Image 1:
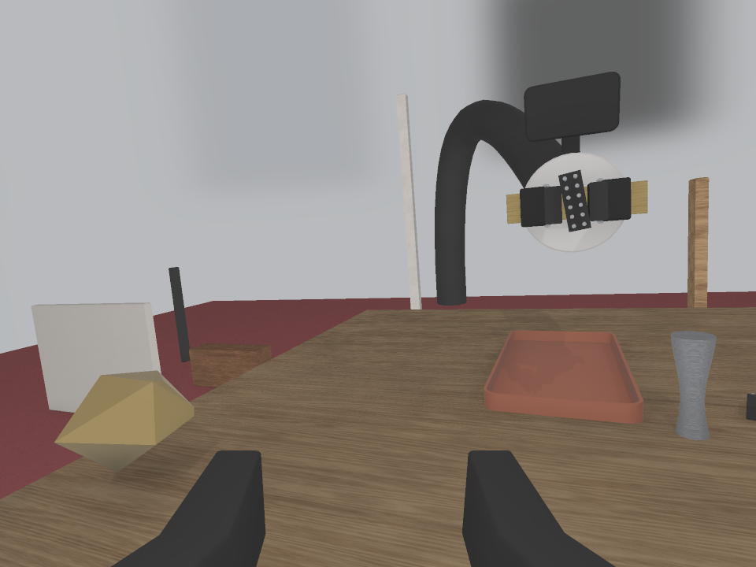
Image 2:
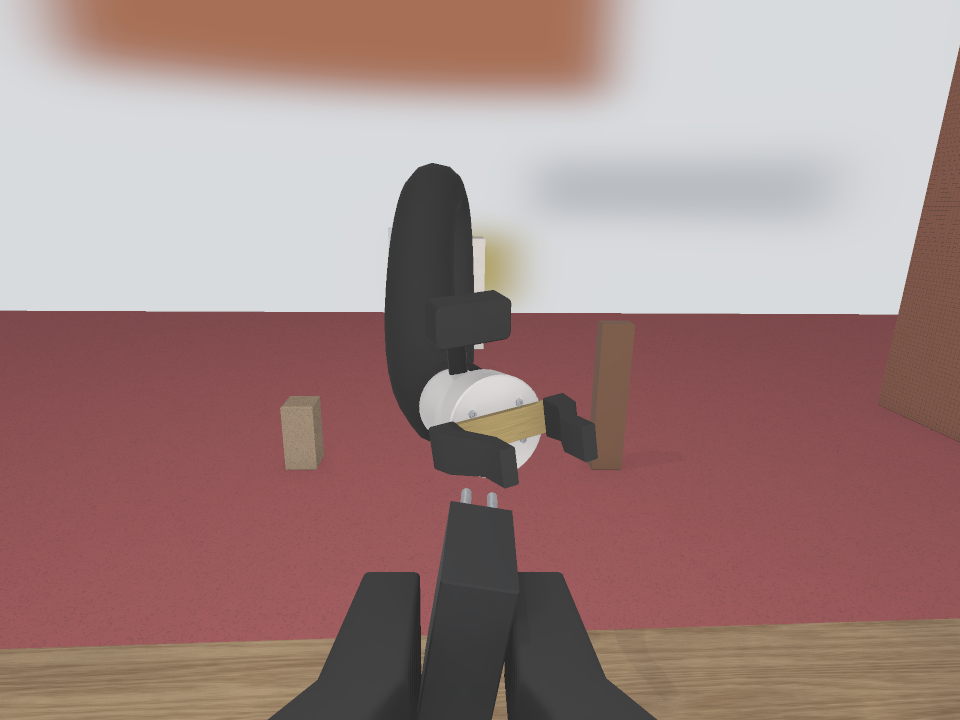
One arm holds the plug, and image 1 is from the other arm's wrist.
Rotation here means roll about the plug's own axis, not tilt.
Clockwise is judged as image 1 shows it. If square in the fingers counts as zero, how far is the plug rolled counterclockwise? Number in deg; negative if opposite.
9
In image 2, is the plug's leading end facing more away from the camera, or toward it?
Away
